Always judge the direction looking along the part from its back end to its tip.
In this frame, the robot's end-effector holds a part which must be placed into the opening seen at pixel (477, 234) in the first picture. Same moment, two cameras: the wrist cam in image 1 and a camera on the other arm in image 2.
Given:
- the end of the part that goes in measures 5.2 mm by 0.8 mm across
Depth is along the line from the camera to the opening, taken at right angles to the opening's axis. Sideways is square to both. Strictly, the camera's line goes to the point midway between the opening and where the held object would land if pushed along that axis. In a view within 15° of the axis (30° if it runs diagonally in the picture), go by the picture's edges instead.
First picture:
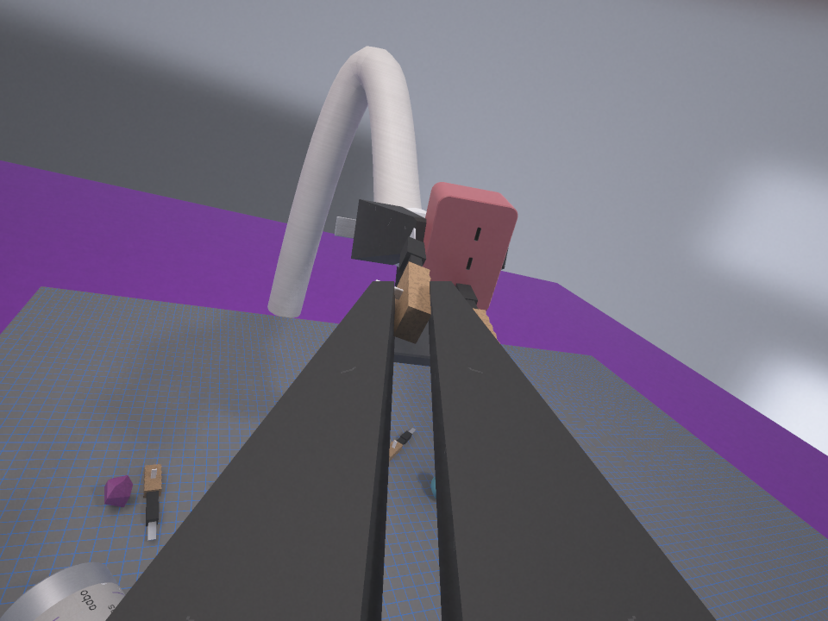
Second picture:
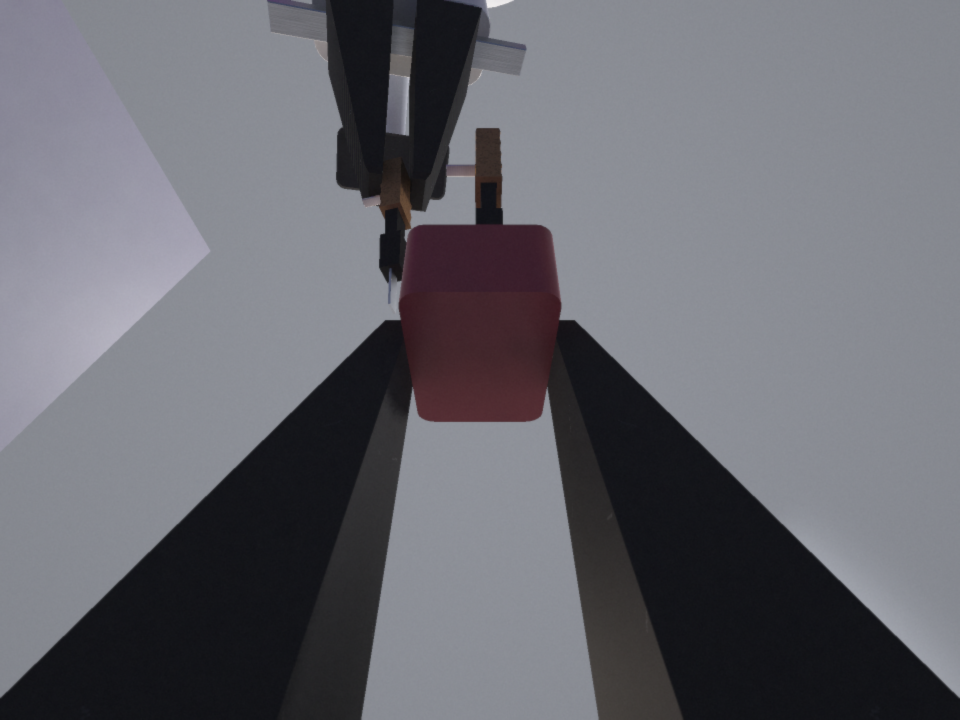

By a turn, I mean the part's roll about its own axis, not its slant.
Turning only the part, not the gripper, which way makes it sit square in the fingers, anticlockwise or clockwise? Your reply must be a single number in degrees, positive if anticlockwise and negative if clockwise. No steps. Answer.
24
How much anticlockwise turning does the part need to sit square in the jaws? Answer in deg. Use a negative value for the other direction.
24
